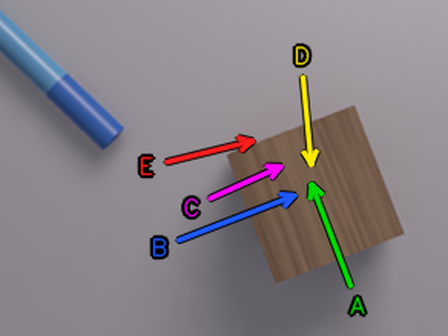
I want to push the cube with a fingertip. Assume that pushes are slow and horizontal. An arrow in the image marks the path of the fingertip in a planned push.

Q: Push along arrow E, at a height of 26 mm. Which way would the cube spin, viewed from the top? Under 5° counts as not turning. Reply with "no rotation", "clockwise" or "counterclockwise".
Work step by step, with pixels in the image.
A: The push goes from (166, 162) to (252, 141).
In the image, it goes mostly right.
The center of mass is at (313, 190).
The push's line passes above the center of mass.
Pushing right, above the center of mass, turns it clockwise.
Answer: clockwise
